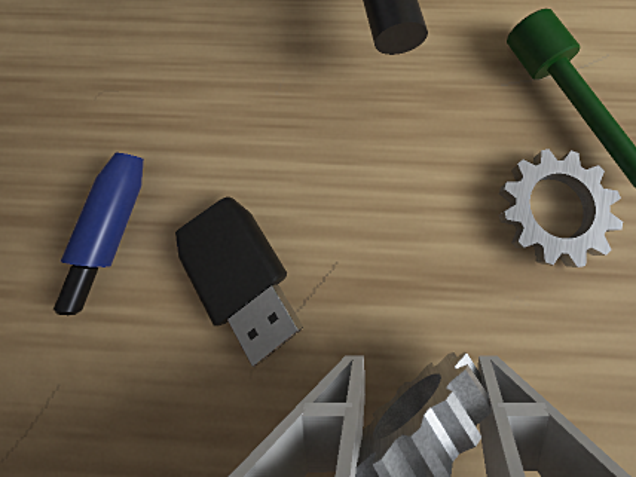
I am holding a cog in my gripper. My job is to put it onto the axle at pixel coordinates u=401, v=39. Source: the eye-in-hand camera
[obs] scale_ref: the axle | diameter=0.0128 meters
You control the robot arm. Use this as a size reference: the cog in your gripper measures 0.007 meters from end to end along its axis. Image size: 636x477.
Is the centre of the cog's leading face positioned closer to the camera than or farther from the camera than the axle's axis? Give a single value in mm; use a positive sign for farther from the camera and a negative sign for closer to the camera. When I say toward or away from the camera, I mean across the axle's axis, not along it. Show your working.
Leading end at (407, 404), axle at (401, 39)
Gap along the axis ≈ 71.1 mm
Pushed straight on, it lands at (334, 68)
Its miss has a component of 12.4 px farther from the camera
Scale that way ≈ 2.17 px/mm
Offset = 12.4 / 2.17 = 5.7 mm
So: 5.7
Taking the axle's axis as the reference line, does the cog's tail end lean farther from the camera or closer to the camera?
Farther
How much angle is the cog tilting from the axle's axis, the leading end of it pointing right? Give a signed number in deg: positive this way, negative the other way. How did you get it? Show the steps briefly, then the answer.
Leading end at (407, 404)
10 mm back along its center line: (440, 459)
If it were straight, that would be at (422, 470)
The difference has a component of 20.8 px right
At about 5.77 px/mm, that's 20.8 / 5.77 = 3.6 mm
Its tail end leans asin(3.6 / 10) = 21° that way, so its leading end points left
So: -21
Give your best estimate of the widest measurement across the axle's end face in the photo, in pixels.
55 px
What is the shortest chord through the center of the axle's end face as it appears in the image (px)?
29 px
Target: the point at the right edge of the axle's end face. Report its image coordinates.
(427, 33)
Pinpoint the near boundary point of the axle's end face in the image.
(400, 23)
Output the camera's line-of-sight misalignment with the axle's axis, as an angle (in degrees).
59°
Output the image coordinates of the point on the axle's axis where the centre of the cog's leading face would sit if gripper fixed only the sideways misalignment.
(503, 387)
